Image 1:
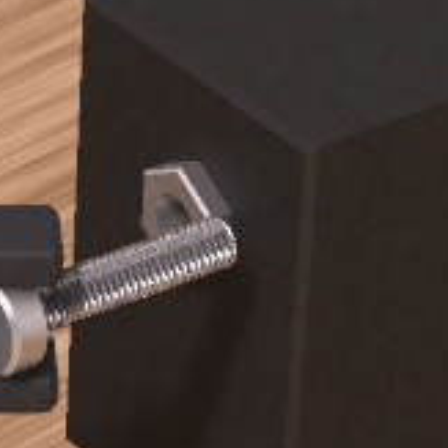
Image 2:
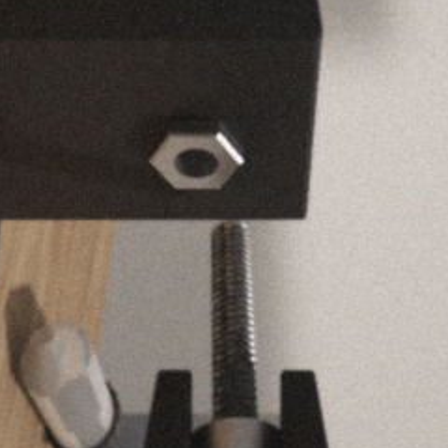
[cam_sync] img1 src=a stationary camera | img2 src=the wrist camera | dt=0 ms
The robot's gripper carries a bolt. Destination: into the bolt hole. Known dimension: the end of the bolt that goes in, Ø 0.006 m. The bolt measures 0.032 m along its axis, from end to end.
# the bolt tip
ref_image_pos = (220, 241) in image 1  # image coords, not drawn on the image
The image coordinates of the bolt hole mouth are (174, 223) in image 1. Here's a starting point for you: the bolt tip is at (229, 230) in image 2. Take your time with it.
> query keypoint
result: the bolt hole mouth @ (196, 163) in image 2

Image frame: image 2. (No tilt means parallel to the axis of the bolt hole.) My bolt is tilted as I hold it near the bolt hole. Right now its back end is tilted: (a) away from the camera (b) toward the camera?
a
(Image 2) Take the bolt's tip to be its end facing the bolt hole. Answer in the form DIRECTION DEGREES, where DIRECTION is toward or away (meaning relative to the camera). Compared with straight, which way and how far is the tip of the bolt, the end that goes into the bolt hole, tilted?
toward 1.7
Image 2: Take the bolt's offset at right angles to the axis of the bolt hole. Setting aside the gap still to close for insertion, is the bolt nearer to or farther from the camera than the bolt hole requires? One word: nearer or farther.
farther
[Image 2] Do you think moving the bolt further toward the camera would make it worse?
No
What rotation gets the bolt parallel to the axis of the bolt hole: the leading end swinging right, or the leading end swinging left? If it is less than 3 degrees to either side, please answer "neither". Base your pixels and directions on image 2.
neither
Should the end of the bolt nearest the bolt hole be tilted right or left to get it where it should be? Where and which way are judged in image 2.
right
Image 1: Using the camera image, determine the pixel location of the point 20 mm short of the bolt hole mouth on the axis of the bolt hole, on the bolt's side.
(26, 277)
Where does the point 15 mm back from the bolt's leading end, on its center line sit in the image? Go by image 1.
(111, 280)
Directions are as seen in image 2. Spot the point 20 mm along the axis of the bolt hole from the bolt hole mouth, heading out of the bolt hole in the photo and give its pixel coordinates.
(188, 292)
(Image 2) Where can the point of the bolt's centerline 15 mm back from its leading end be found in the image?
(232, 329)
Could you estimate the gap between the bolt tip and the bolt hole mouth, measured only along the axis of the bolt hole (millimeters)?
3.1
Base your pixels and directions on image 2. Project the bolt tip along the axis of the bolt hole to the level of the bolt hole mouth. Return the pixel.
(229, 213)
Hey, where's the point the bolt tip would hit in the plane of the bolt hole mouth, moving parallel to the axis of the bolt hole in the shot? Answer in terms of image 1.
(243, 232)
